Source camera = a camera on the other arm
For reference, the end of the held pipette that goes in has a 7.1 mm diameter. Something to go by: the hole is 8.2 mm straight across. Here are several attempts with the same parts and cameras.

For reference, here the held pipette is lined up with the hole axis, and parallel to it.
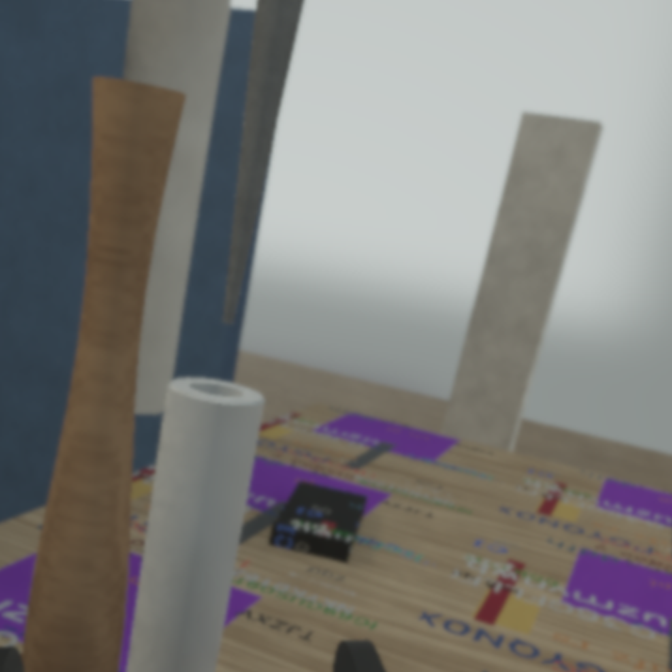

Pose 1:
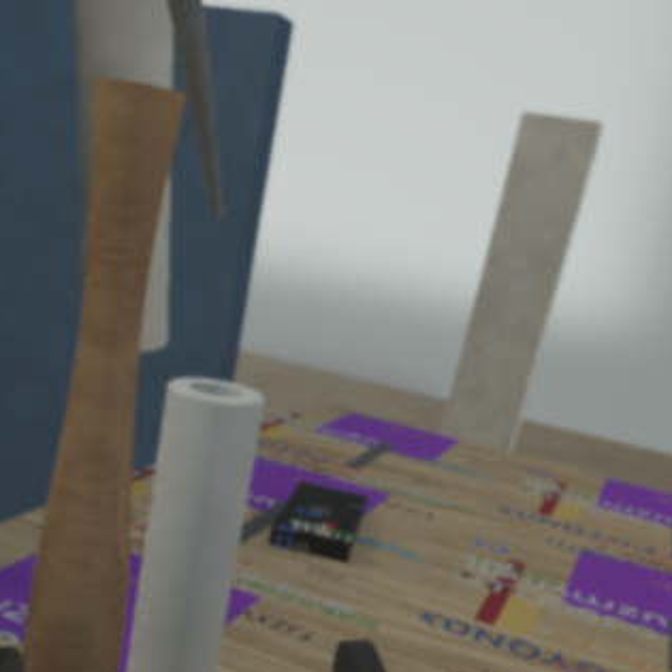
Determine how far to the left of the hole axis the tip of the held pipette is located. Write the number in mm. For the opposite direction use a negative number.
3.7
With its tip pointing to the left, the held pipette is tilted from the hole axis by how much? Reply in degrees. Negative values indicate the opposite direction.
-18
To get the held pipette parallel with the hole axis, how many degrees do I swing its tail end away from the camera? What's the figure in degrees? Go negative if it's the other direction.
10
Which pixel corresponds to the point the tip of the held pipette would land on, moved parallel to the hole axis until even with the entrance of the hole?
(192, 380)
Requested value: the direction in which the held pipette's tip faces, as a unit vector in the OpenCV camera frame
[0.16, 0.85, 0.50]

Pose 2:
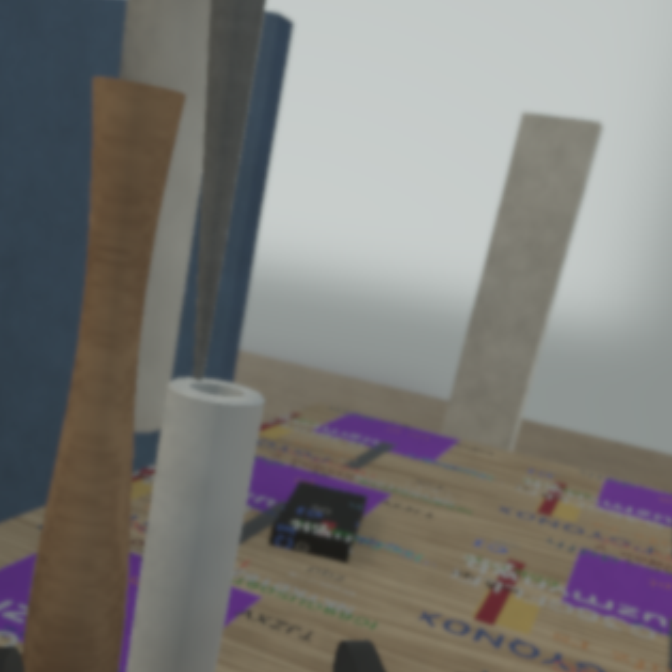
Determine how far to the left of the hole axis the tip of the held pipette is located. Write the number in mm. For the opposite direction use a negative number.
2.9
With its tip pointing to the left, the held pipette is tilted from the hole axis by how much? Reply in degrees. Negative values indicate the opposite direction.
-3
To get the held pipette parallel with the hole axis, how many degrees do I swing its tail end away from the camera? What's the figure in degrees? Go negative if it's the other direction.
5
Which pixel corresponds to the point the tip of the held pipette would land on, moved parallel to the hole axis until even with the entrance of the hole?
(196, 388)
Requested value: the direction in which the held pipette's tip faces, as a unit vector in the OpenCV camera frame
[-0.11, 0.90, 0.43]
